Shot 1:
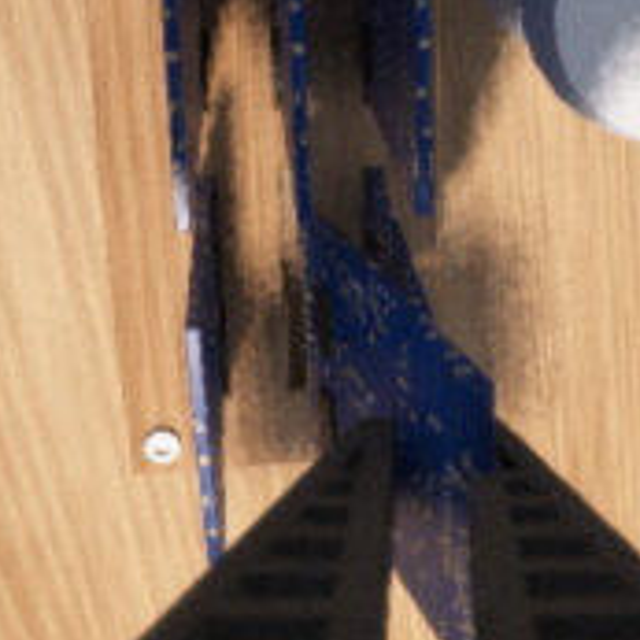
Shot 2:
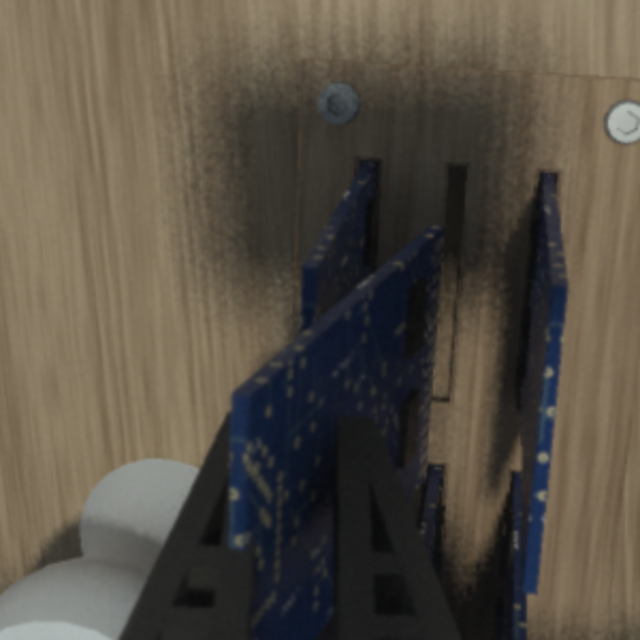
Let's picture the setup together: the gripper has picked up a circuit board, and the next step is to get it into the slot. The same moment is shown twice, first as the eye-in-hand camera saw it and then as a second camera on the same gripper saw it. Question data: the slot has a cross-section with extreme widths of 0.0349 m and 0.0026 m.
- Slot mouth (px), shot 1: [293, 283]
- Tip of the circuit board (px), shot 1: [309, 323]
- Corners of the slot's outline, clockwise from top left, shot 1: [279, 172], [297, 171], [307, 388], [290, 389]
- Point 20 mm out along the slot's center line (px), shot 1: [299, 334]
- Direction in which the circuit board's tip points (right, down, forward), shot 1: [-0.36, -0.40, 0.85]
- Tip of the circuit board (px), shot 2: [428, 355]
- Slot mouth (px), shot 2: [449, 289]
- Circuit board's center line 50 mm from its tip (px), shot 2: [289, 516]
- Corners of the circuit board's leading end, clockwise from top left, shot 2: [431, 224], [444, 226], [426, 477], [414, 475]
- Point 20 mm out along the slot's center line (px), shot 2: [441, 330]
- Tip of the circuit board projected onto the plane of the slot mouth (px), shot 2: [438, 305]
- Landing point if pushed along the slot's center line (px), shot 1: [301, 266]
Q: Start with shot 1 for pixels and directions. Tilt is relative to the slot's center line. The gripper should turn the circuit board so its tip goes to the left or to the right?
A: So the tip goes to the right.
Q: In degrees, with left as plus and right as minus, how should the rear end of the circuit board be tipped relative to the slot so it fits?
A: +12°
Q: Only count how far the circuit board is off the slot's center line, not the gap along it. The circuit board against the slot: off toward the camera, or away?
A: toward the camera
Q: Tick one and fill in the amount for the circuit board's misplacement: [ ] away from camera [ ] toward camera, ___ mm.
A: Toward camera, 2.5 mm
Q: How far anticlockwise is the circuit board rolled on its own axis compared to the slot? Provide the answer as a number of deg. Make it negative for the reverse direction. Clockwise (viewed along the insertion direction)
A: 0
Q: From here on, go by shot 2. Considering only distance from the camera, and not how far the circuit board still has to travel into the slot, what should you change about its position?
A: Move it closer to the camera
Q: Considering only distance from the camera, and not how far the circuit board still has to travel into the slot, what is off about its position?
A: It is too far from the camera
